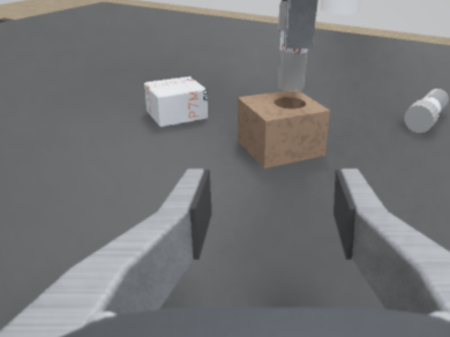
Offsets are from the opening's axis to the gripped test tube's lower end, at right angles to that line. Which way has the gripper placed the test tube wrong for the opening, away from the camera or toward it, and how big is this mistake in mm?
Away from the camera, 8.6 mm.
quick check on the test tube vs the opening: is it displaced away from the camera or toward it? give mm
away from the camera, 8.6 mm
